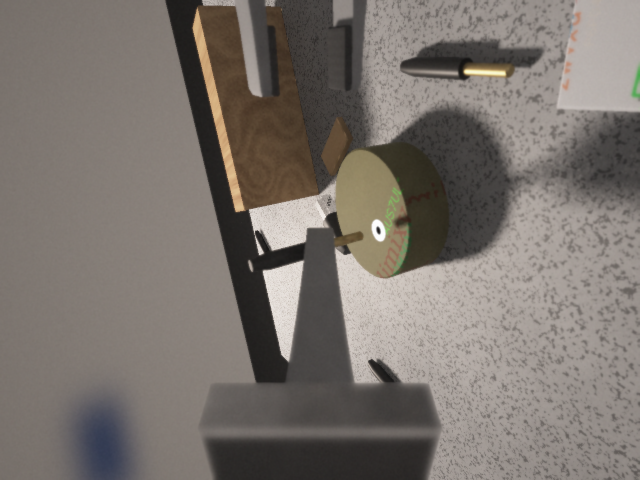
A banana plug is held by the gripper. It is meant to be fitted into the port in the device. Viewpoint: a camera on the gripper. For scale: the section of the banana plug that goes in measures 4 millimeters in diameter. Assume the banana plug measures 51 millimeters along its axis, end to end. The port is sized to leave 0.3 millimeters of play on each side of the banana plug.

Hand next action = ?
It's lined up and straight, so push it straight in.
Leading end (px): (361, 235)
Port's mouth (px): (378, 230)
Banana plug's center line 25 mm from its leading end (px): (310, 249)
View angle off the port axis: 58°
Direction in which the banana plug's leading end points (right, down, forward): [0.89, -0.24, 0.40]
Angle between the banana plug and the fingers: 63°
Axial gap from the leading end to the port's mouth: 9 mm
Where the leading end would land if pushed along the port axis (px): (378, 230)
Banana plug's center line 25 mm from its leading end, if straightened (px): (310, 249)
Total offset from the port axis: 0 mm
